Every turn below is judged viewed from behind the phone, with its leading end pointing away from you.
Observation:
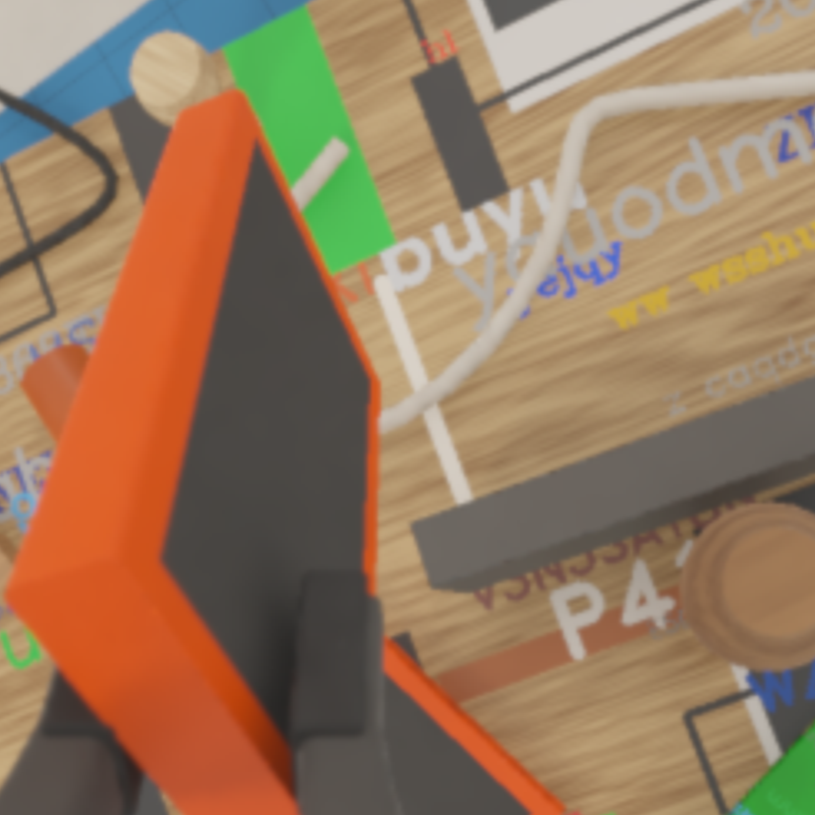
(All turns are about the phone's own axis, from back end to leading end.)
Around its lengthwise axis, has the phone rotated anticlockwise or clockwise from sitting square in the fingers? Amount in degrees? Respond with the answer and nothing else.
21 degrees anticlockwise

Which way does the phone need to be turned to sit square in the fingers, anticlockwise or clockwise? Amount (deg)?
21 degrees clockwise
